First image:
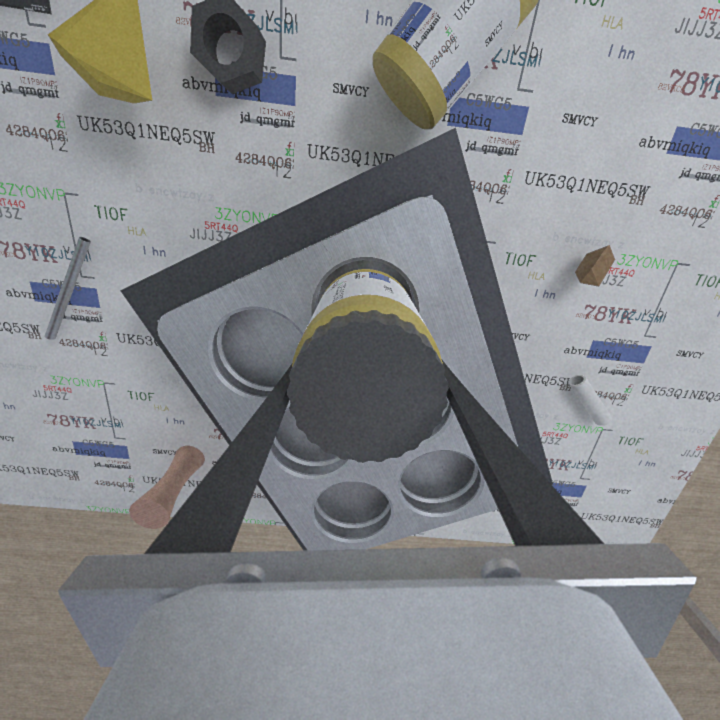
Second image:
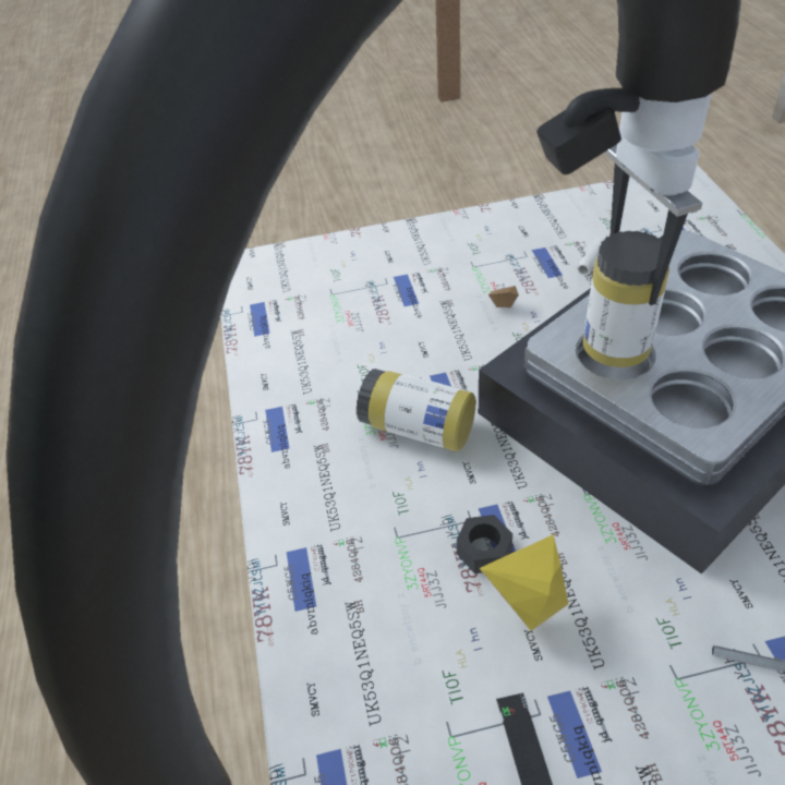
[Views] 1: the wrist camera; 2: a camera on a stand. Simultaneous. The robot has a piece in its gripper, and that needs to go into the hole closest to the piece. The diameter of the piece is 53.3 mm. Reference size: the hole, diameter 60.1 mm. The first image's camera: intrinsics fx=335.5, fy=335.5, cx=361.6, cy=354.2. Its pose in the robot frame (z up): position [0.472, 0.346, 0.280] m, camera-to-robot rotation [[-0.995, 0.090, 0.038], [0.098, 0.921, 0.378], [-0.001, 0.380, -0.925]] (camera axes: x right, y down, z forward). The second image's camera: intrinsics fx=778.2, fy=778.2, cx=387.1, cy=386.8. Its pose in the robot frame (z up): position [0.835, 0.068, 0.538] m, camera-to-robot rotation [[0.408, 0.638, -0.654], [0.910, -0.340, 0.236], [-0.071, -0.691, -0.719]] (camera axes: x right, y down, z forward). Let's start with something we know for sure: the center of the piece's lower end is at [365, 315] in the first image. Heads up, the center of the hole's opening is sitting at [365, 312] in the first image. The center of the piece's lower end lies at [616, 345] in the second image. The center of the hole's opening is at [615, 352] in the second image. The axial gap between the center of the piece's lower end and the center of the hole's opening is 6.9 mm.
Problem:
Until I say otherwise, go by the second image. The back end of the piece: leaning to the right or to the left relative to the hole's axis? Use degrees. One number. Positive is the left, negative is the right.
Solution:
0

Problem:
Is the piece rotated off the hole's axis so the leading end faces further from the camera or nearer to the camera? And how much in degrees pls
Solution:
0 degrees

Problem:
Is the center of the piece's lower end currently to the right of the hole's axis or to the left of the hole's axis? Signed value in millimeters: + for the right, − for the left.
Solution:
0.0
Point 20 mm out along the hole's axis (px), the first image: [365, 322]
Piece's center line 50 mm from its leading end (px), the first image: [366, 347]
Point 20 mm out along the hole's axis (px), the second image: [618, 334]
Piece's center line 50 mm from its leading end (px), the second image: [625, 298]
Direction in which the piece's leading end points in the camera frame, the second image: [0.07, 0.69, 0.72]
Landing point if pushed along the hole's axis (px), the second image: [615, 352]
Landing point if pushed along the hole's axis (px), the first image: [365, 312]
